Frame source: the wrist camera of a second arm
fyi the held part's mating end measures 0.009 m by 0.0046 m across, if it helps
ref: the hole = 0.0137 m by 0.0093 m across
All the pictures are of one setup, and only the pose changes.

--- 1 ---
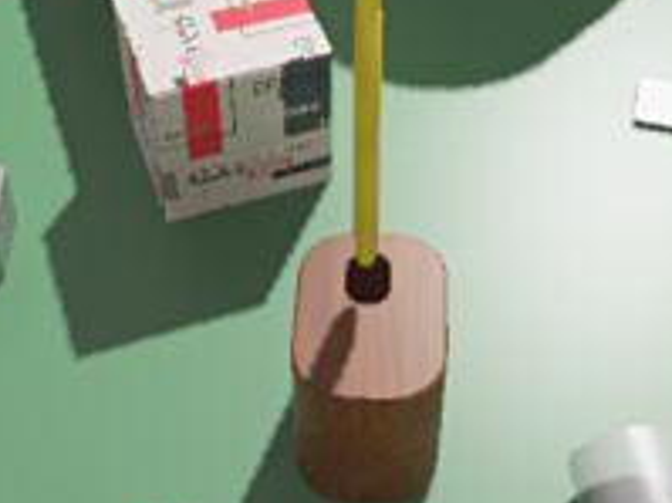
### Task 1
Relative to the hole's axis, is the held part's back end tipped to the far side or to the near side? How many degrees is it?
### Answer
0.0°
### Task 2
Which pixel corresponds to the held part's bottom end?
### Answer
(366, 254)

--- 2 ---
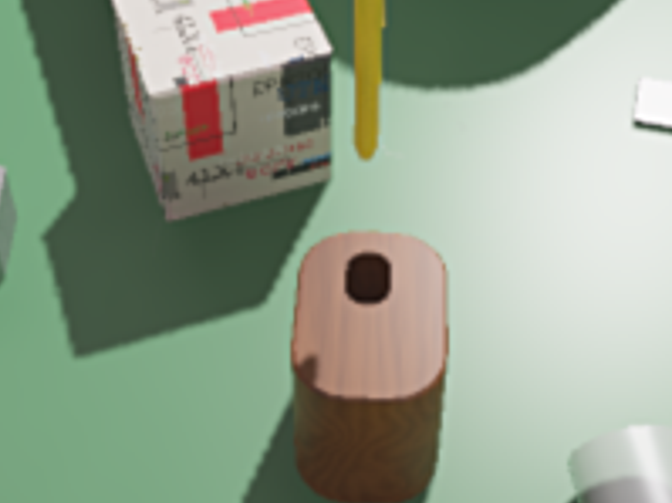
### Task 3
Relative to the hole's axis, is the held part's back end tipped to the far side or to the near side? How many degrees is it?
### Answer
2.1° to the far side
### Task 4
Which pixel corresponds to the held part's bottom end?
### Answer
(366, 151)

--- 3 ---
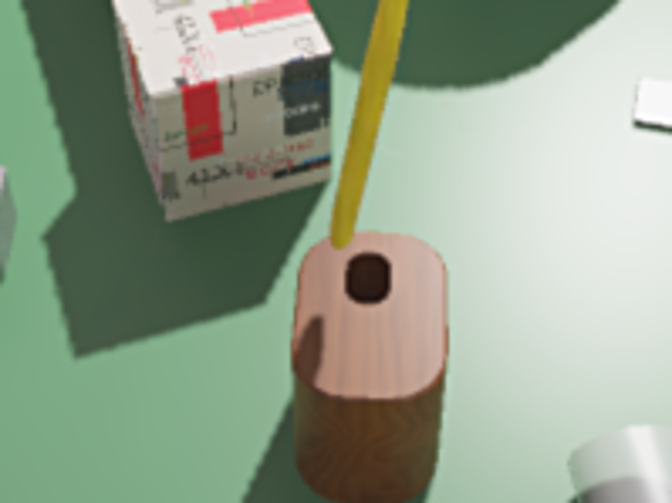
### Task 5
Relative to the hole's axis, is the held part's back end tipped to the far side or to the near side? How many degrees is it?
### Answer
3.9° to the near side
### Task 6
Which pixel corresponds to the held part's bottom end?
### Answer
(338, 238)

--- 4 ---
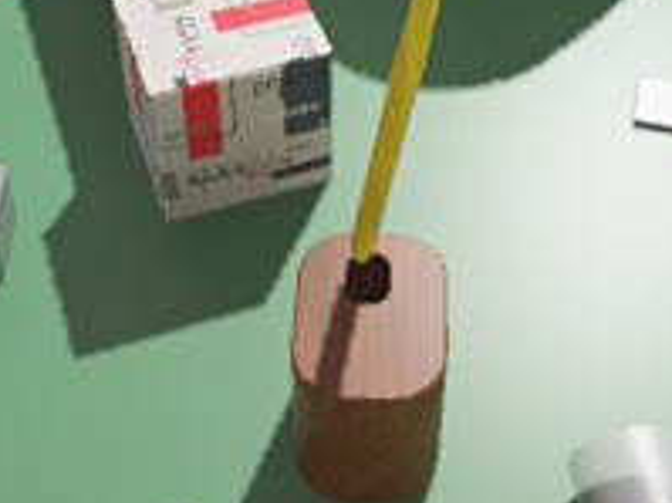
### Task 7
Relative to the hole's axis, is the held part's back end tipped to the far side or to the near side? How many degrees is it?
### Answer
0.4° to the near side
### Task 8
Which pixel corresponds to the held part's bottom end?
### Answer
(360, 251)

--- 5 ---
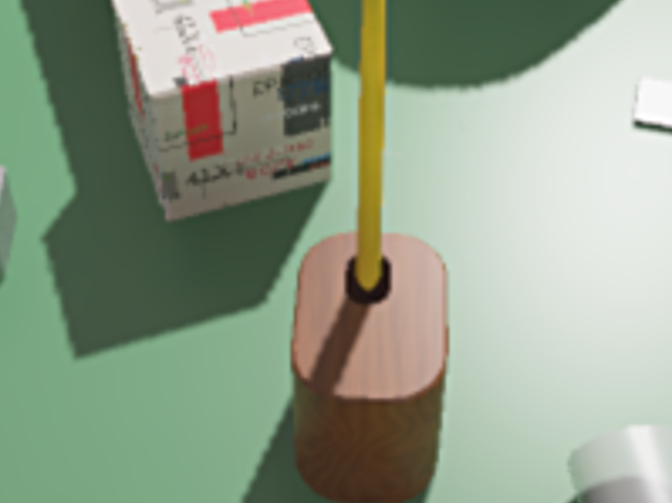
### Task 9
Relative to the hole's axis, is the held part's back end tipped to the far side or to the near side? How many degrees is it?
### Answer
0.0°
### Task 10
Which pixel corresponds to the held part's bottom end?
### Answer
(368, 277)

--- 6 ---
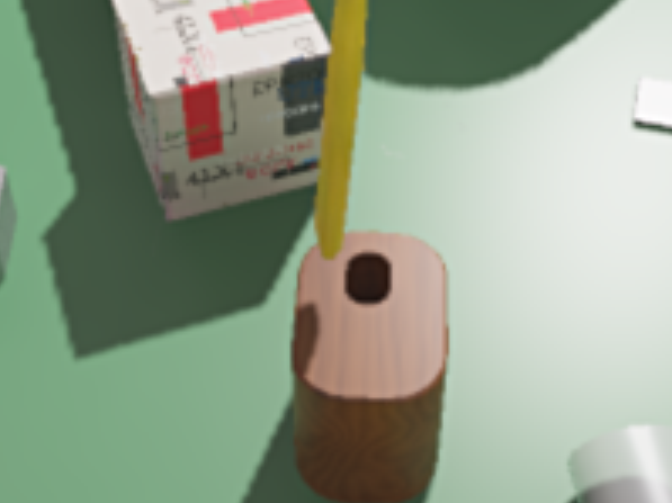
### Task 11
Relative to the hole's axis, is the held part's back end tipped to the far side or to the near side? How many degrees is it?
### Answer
0.2° to the near side
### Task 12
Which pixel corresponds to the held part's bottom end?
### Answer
(327, 249)

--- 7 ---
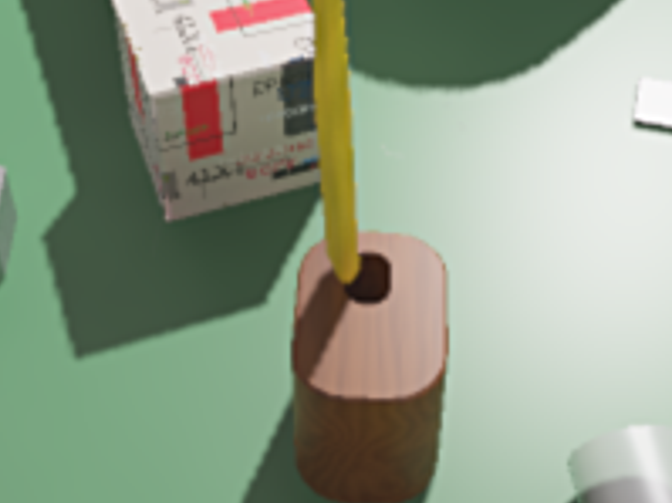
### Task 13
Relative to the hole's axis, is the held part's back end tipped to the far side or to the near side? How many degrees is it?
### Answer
0.1° to the near side
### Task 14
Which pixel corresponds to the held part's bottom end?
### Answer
(343, 272)

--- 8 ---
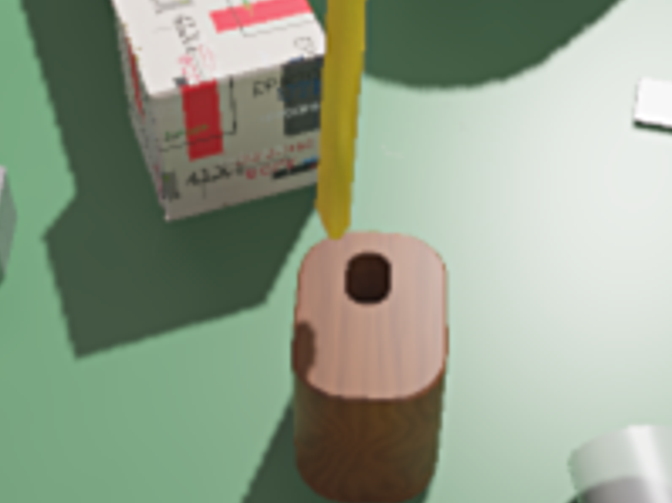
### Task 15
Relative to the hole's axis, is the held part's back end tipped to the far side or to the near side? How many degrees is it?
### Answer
1.6° to the far side
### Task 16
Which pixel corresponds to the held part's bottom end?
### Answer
(332, 230)
